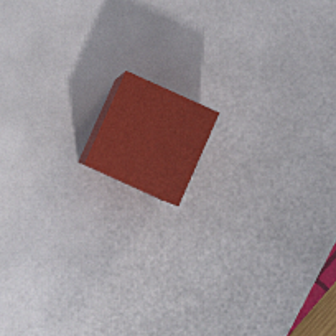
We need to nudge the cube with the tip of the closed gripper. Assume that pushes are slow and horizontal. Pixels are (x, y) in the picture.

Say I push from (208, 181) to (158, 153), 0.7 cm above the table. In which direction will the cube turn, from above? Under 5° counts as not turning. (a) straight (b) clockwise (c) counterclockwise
a
